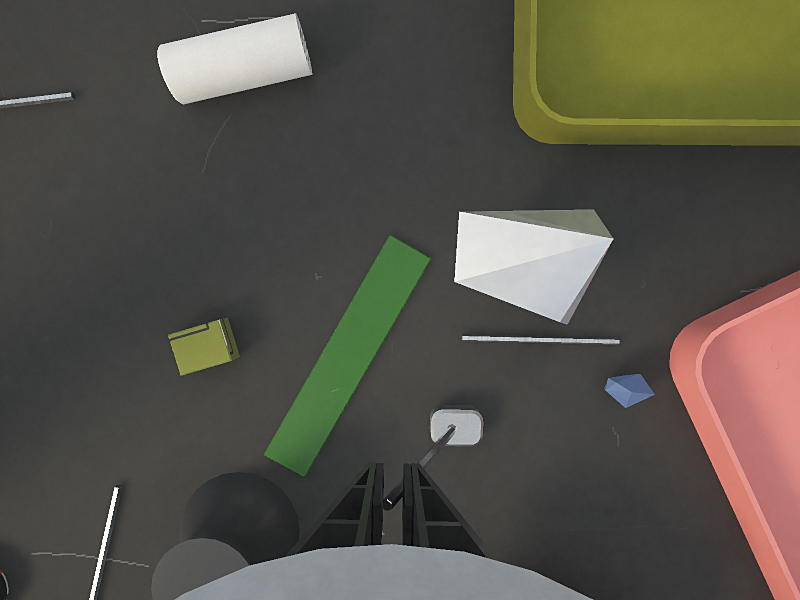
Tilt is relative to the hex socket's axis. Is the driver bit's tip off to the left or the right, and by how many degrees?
The right, 19.1°

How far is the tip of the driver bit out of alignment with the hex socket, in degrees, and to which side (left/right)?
19.1 degrees, right

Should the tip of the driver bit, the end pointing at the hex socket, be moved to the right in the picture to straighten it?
No

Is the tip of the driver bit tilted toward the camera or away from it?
away

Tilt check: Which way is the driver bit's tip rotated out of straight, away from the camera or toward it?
The tip is rotated 7.6° away from the camera.

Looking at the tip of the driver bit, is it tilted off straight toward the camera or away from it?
Away

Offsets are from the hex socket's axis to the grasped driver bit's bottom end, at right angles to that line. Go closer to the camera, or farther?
Farther.
